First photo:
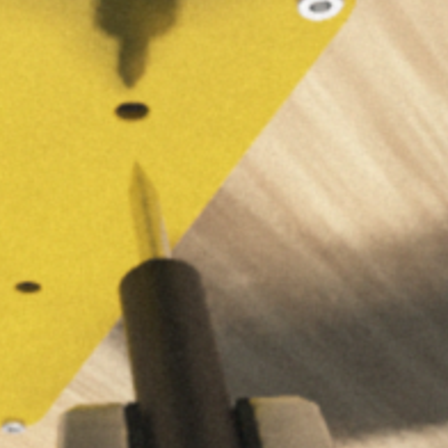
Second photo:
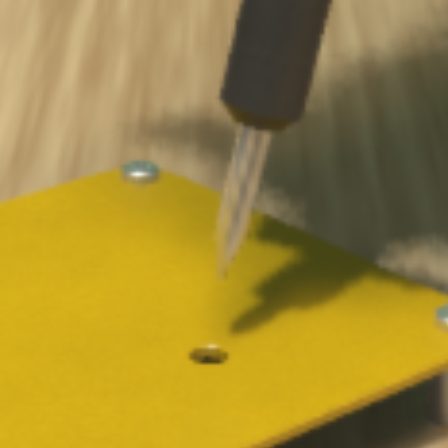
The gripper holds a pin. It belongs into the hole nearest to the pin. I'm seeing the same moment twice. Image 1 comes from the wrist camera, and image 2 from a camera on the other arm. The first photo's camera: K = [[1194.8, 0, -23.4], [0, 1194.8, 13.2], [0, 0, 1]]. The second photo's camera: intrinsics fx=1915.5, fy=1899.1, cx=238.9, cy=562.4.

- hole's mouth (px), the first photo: (131, 112)
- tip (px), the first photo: (136, 161)
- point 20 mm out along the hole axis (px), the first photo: (139, 250)
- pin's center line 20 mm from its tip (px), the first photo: (160, 285)
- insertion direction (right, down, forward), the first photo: [0.03, -0.78, 0.62]
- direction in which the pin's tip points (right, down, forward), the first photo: [-0.03, -0.59, 0.80]
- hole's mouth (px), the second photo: (209, 354)
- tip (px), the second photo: (219, 281)
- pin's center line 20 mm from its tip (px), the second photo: (260, 110)
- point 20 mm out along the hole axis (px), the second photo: (213, 193)
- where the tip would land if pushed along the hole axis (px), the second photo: (217, 348)
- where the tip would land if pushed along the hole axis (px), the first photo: (133, 104)
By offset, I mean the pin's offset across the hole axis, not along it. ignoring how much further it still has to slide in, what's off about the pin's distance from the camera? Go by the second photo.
it's too far
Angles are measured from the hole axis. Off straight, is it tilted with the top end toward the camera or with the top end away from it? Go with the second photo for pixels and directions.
Top away
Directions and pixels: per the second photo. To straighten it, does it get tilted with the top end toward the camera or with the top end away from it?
Top toward
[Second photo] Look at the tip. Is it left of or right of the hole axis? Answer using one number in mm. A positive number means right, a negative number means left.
1
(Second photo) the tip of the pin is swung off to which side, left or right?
left
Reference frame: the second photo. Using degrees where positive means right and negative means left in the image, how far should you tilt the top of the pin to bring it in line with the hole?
-11°
